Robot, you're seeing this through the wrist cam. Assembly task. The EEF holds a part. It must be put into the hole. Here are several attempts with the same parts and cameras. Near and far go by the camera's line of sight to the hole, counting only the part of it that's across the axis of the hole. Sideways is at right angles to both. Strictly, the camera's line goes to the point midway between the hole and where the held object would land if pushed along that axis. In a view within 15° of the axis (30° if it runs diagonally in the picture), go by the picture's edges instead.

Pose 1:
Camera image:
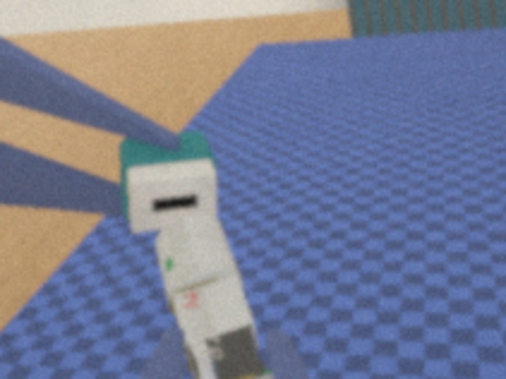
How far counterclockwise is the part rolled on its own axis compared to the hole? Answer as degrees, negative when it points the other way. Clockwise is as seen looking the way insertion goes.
10

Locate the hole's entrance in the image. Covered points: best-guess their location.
(174, 203)

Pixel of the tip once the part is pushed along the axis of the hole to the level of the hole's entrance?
(175, 192)

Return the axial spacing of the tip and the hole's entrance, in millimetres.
14.5 mm

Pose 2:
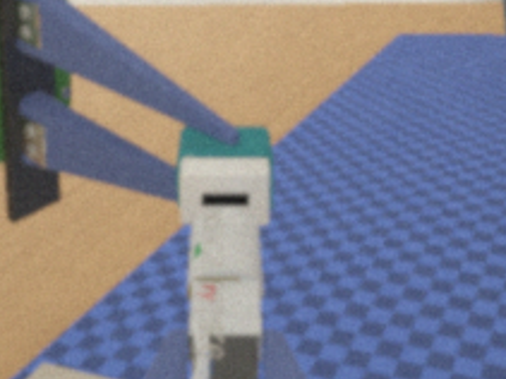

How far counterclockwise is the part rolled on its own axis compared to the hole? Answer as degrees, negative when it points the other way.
0

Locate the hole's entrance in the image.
(225, 199)

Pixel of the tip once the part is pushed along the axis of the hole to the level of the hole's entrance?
(225, 199)

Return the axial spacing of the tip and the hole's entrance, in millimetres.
5.8 mm

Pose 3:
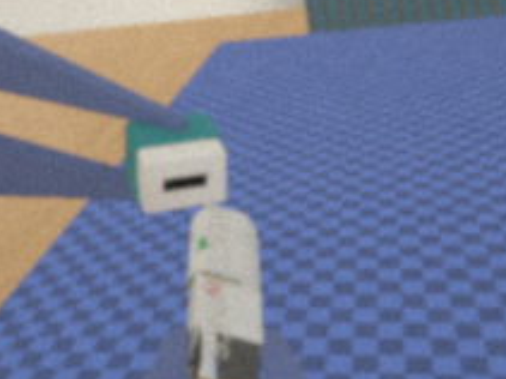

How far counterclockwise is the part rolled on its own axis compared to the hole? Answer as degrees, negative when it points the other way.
-17

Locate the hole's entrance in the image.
(185, 182)

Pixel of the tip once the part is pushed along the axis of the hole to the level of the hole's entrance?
(207, 180)

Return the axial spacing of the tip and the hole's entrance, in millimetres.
17.1 mm

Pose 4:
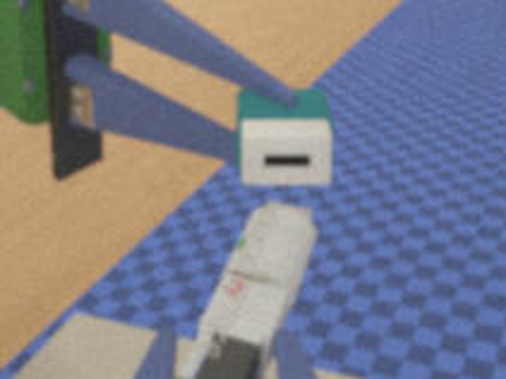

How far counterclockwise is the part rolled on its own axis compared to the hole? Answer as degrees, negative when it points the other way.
0

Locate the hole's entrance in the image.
(287, 160)

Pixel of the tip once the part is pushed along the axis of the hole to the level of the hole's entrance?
(285, 179)

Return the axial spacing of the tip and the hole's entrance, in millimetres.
13.5 mm

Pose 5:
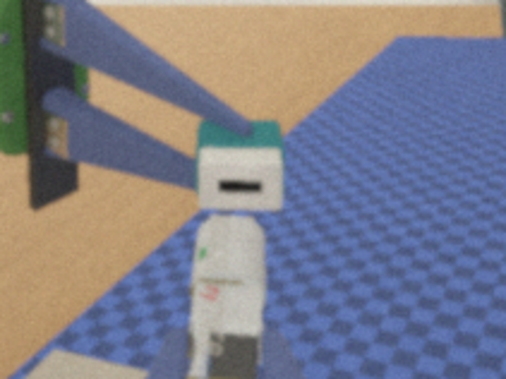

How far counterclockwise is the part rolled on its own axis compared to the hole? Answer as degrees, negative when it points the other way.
-2

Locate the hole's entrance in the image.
(240, 186)

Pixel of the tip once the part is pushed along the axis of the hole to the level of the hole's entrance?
(231, 173)

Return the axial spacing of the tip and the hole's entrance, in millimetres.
23.6 mm

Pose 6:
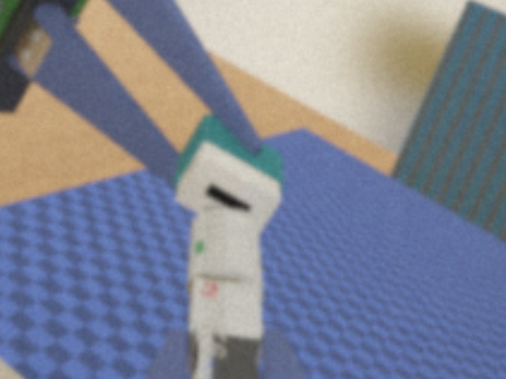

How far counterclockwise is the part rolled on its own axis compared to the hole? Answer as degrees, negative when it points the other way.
22

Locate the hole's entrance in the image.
(228, 200)

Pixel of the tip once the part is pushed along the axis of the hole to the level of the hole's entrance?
(225, 205)

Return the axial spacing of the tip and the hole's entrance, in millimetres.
3.2 mm

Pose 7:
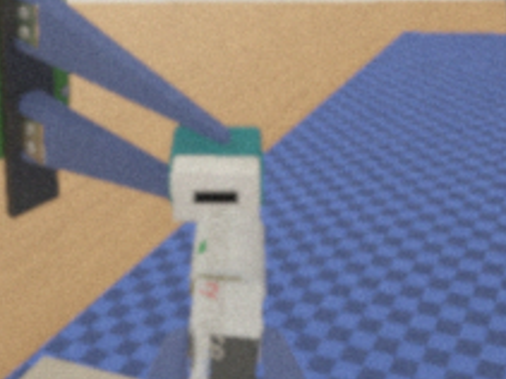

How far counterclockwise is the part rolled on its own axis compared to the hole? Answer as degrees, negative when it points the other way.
-4

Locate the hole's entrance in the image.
(215, 197)

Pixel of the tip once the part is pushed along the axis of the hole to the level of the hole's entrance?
(231, 188)

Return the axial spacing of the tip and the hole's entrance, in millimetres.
10.1 mm

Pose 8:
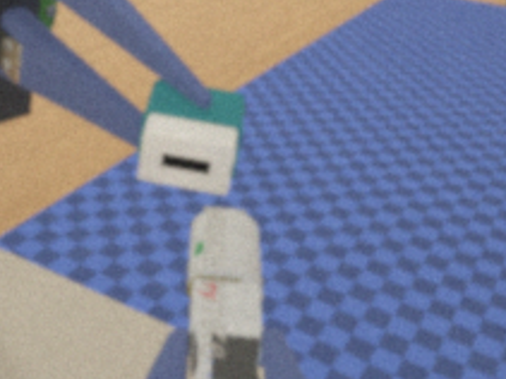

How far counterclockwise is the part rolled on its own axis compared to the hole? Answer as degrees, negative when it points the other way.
4

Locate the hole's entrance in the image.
(185, 164)

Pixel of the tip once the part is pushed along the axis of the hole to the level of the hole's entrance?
(225, 207)

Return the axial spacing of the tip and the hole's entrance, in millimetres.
1.9 mm
